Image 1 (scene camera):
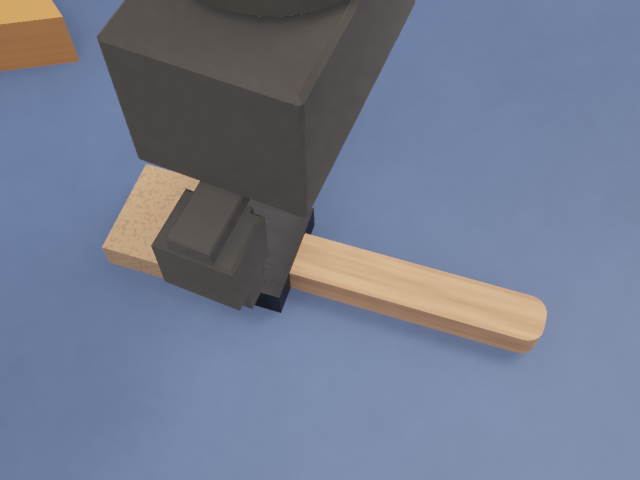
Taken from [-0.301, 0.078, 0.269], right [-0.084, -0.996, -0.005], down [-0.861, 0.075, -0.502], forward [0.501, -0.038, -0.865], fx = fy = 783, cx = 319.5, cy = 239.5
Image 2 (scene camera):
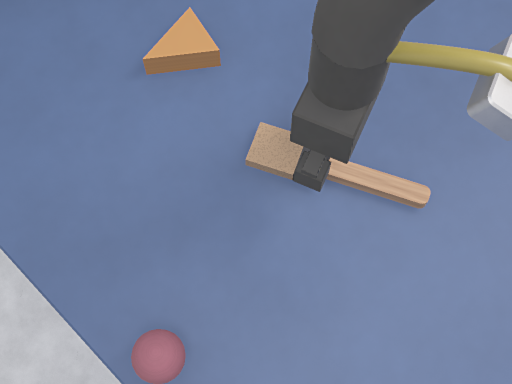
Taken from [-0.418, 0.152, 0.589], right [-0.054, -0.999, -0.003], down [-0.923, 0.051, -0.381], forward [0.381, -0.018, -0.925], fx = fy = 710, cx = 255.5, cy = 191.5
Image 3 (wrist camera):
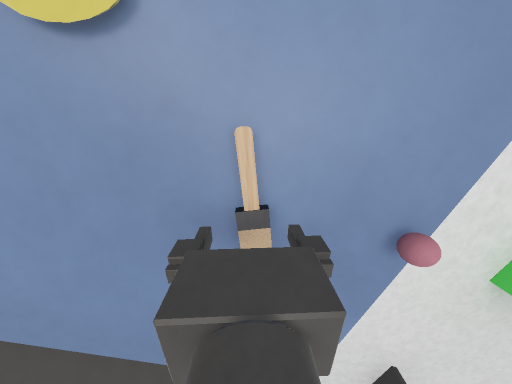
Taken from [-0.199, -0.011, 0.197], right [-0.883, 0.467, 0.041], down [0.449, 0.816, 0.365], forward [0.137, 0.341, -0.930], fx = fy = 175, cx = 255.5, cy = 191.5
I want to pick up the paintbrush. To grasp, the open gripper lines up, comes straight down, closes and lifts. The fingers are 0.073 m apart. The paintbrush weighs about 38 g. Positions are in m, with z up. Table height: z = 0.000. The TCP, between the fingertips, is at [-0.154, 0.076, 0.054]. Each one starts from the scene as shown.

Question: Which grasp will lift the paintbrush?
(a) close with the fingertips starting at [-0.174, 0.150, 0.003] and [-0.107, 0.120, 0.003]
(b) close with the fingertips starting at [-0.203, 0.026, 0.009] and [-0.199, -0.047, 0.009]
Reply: (a)

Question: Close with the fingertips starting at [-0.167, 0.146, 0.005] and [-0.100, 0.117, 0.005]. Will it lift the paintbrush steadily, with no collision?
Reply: Yes

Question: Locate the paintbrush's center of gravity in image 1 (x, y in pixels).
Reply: [292, 258]

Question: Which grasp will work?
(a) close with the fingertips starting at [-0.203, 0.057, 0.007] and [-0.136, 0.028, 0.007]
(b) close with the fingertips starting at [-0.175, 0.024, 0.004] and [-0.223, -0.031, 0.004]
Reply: (a)

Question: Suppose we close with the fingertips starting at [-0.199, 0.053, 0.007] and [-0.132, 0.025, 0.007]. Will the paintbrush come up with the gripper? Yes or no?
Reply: Yes

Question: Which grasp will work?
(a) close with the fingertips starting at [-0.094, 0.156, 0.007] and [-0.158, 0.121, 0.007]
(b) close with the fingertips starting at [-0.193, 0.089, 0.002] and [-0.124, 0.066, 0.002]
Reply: (b)

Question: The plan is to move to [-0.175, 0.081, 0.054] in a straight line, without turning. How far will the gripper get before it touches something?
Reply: All the way

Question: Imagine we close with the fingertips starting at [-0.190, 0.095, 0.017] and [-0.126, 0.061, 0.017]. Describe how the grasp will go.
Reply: The fingers miss it, and close on air.

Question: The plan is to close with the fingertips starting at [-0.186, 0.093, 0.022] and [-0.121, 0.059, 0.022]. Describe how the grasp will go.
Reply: The fingers miss it, and close on air.

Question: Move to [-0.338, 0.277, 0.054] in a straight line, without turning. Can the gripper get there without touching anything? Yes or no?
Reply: Yes

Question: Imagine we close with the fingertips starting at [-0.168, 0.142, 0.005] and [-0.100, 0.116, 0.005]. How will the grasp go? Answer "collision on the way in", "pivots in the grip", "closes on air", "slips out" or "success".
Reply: success

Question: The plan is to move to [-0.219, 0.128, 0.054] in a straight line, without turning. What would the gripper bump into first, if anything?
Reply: Nothing
